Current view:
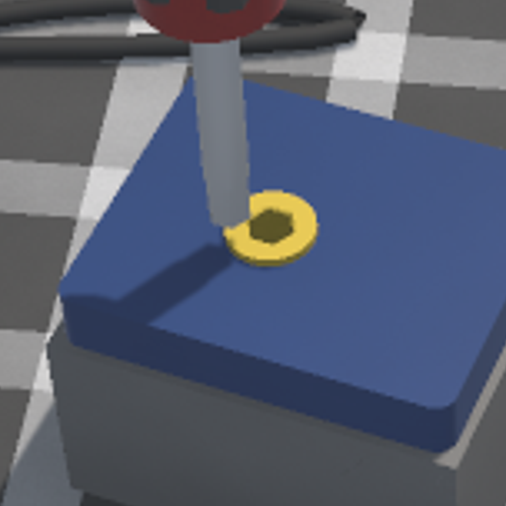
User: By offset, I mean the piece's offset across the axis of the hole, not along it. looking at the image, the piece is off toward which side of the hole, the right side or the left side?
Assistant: the left side
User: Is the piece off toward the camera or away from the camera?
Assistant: toward the camera
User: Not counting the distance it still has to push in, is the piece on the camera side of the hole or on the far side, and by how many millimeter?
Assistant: On the camera side, 2.4 mm.
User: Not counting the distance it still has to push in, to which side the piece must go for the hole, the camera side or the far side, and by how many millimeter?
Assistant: To the far side, 2.4 mm.
